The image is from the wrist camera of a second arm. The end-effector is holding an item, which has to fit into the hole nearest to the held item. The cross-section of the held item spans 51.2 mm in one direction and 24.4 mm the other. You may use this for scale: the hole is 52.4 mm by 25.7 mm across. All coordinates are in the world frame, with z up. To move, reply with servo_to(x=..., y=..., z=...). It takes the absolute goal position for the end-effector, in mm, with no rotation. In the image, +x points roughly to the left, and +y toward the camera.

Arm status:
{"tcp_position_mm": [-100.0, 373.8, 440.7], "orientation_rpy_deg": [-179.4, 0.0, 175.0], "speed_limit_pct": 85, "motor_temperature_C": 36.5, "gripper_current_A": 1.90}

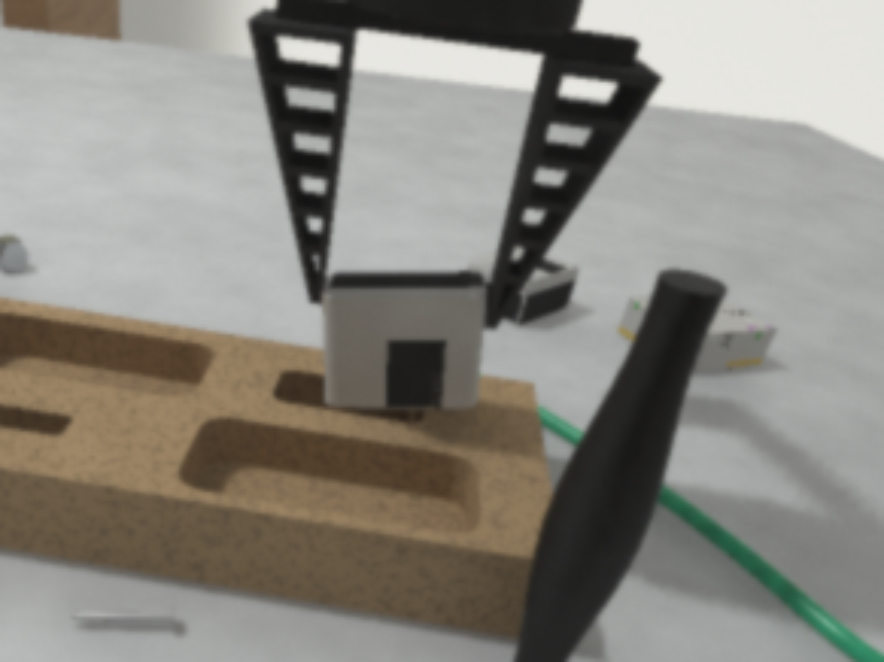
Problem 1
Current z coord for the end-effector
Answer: 440.7 mm
